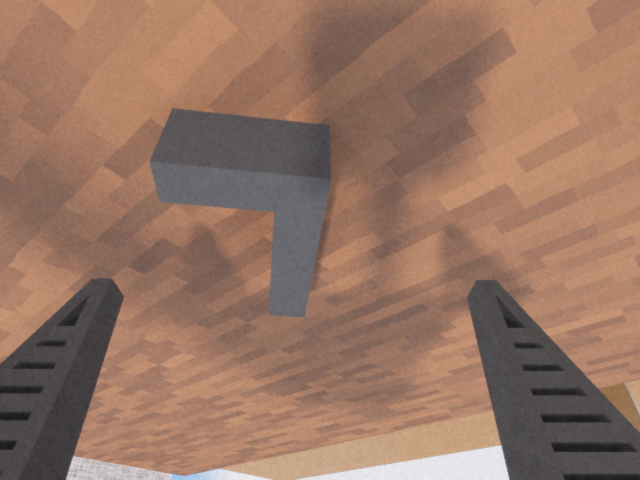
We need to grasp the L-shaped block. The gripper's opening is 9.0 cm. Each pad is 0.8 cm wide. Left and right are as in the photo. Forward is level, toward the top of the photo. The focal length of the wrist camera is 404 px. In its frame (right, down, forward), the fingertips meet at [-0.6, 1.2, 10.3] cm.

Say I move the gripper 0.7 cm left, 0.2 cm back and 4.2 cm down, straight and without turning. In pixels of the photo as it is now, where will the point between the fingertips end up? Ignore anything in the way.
[277, 183]

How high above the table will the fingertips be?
0.9 cm

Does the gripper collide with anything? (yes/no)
no

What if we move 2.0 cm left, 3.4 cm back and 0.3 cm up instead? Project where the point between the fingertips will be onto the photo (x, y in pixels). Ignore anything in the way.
[236, 355]

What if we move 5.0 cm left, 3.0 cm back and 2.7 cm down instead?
[161, 270]
